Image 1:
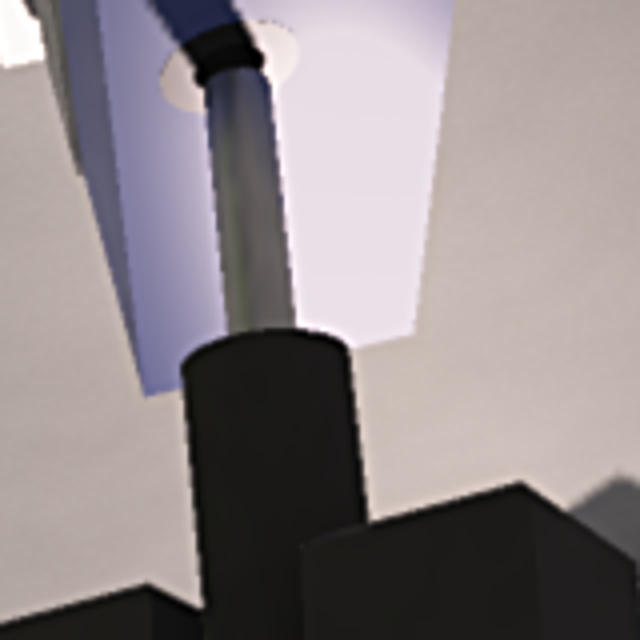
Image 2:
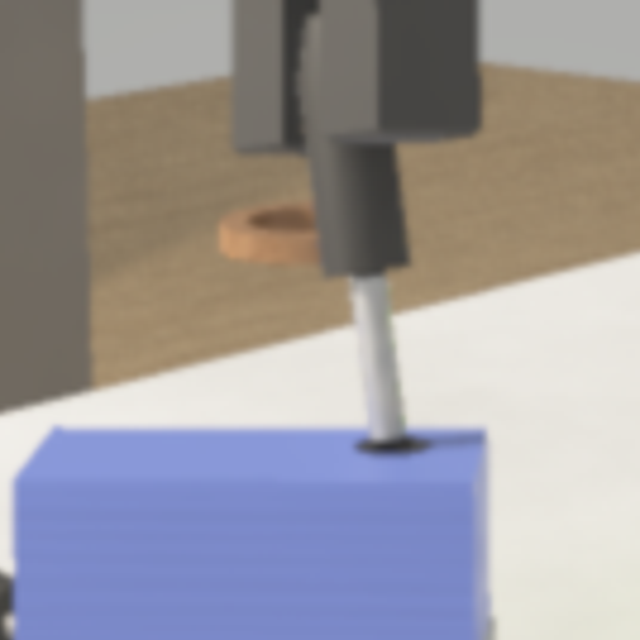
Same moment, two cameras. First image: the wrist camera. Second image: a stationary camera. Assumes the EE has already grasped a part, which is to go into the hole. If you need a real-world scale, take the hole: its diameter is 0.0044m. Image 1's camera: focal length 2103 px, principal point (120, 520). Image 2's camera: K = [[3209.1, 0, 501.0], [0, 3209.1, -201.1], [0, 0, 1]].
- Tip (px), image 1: (236, 77)
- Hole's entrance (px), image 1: (229, 67)
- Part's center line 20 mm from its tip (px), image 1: (268, 394)
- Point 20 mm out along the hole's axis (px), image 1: (320, 356)
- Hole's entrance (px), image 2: (393, 445)
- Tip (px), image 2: (389, 442)
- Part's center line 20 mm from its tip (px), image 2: (365, 253)
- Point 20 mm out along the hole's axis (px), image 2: (390, 259)
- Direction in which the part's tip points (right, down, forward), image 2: [0.13, 0.99, -0.10]
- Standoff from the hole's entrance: 0 mm
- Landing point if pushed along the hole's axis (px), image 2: (389, 446)
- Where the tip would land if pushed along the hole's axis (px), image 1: (234, 71)
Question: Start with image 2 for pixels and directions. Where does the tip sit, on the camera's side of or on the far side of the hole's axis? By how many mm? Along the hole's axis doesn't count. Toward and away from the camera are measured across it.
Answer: 0 mm
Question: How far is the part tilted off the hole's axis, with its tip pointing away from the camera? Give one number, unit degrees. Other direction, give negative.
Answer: -10.1
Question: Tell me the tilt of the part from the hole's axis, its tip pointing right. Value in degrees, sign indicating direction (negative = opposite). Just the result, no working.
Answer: 6.4
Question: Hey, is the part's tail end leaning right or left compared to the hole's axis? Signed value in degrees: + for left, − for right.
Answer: 6.4
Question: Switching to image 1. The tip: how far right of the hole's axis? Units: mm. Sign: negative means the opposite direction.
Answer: 0
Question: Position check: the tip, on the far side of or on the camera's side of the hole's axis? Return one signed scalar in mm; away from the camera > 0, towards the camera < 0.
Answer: 0
